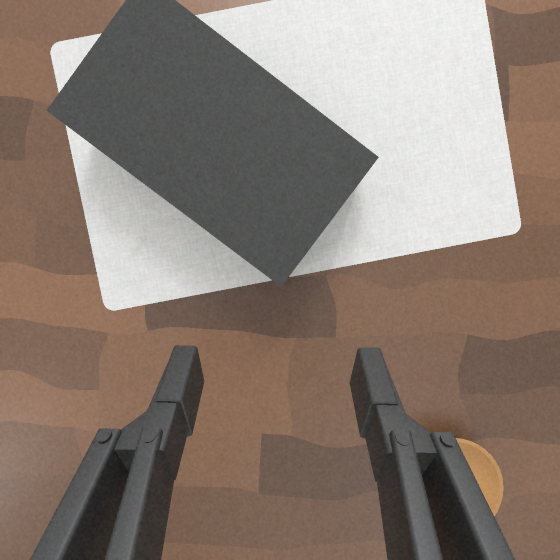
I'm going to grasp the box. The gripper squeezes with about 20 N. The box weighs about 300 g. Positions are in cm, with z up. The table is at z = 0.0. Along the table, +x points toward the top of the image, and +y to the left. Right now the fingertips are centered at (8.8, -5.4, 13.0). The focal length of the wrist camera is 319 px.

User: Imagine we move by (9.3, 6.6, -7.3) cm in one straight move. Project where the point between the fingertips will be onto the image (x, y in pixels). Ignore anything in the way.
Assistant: (179, 197)

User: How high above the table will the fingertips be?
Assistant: 5.7 cm

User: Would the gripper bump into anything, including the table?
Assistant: Yes.

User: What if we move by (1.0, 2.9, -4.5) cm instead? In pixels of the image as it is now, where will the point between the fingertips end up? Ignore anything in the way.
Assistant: (229, 327)

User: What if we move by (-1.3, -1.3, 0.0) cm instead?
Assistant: (305, 392)

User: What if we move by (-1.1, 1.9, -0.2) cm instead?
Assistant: (236, 387)

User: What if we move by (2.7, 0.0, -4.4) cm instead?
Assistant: (277, 298)

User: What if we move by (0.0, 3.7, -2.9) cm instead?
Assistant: (210, 349)

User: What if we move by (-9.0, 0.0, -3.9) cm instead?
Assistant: (277, 495)

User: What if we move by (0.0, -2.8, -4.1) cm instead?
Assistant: (325, 344)

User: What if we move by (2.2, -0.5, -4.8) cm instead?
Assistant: (285, 305)
